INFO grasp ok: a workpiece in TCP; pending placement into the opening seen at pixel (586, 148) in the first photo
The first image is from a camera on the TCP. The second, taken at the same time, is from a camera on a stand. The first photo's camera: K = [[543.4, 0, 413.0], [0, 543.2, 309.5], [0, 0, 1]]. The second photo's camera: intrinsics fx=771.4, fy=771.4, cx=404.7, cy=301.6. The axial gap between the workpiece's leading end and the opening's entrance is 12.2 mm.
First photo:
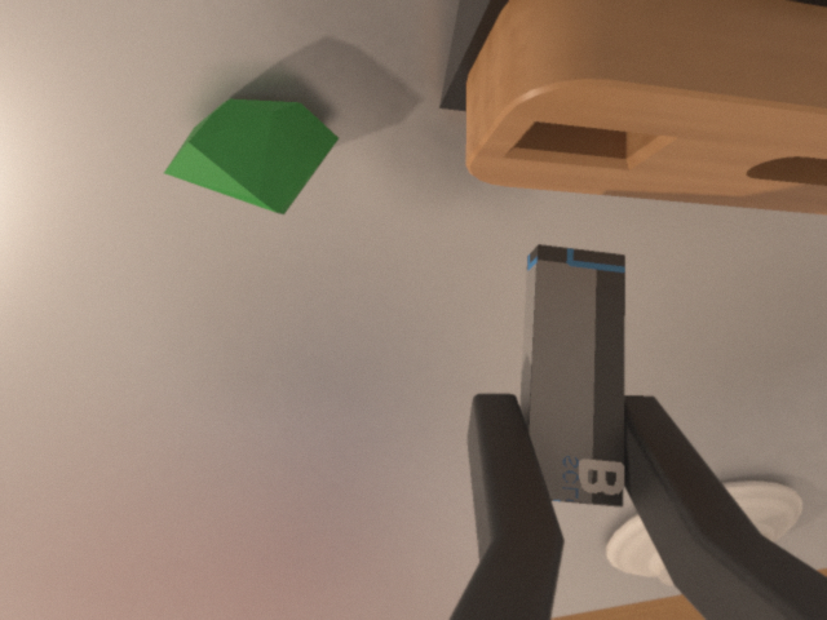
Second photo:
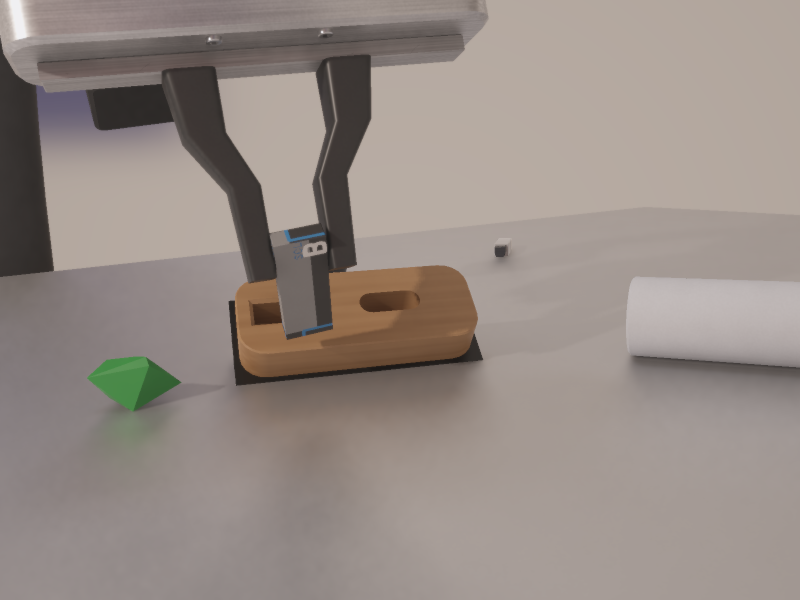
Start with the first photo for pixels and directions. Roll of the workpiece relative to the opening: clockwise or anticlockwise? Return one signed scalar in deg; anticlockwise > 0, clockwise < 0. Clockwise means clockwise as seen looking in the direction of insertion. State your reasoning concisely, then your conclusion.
Across its tip, its midline runs from (532, 249) to (617, 259)
Matched to the opening, that would run from (534, 247) to (615, 261)
So it's rolled about 6° anticlockwise
So: 6
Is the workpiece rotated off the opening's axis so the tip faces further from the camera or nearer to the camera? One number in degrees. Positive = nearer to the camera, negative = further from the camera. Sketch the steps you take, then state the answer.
If it were straight, the workpiece would be seen about 77° from end-on
It's seen about 70° from end-on
Its tail end leans 77 - 70 = 7° nearer to the camera, so its tip points further from the camera
So: -7
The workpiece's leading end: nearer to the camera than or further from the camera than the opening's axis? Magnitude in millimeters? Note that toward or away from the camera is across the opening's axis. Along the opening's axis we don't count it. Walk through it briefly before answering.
The first photo: tip at (575, 254), opening at (586, 148)
The second photo: tip at (307, 328), opening at (280, 310)
Let g be the gap along the axis, d the offset away from the first photo's camera, and s the offset to the right in the first photo
s ≈ -2.3 mm
In the first photo it looks 19.3 mm out along the axis: 0.92 g + 0.4 d + 0.01 s = 19.3
In the second photo it looks -6.4 mm out along the axis: 0.63 g - 0.64 d + 0.44 s = -6.4
Solving: g = 12.1 mm, d = 20.4 mm
So: Further, 20.4 mm
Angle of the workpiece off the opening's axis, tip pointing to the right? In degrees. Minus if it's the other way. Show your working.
Tip at (575, 254)
30 mm back along its center line: (570, 413)
If it were straight, that would be at (579, 414)
The difference has a component of 8.2 px to the left
At about 5.77 px/mm, that's 8.2 / 5.77 = 1.4 mm
Its tail end leans asin(1.4 / 30) = 3° that way, so its tip points to the right
So: 3
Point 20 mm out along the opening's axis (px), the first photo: (589, 272)
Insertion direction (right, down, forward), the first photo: [0.02, -0.99, 0.14]
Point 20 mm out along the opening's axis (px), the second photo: (280, 275)
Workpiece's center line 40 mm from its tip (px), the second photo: (298, 245)
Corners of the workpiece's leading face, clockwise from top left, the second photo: (282, 326), (328, 316), (333, 329), (286, 340)
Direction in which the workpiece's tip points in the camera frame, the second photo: [-0.02, 0.68, 0.73]
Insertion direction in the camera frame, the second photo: [-0.13, 0.64, 0.76]
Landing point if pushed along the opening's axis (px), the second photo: (307, 348)
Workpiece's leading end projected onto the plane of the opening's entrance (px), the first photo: (573, 193)
